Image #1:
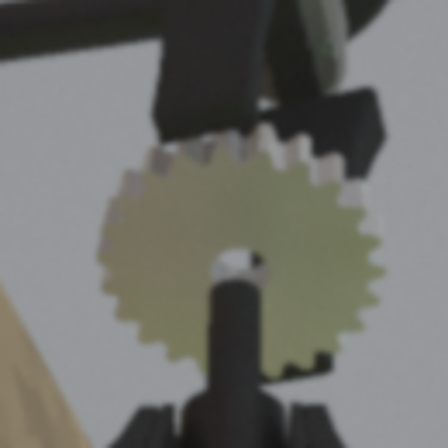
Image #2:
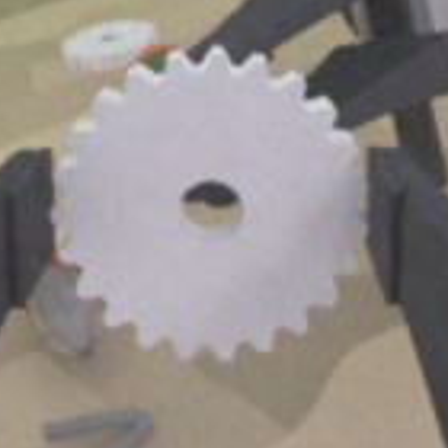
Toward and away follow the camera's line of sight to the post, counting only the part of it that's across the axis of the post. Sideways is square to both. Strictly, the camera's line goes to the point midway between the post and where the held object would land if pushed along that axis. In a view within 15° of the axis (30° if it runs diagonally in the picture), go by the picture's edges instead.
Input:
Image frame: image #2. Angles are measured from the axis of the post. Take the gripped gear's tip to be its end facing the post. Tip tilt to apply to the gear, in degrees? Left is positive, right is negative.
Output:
+8°

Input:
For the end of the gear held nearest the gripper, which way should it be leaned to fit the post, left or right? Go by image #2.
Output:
right

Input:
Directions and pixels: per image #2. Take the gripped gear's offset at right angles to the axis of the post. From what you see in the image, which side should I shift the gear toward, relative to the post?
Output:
The right

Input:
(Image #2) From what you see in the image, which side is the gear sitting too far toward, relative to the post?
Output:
The left

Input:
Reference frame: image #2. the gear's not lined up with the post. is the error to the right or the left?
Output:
to the left

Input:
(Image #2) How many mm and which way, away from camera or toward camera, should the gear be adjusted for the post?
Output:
1 mm away from the camera.

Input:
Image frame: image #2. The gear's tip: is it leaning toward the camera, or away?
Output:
away
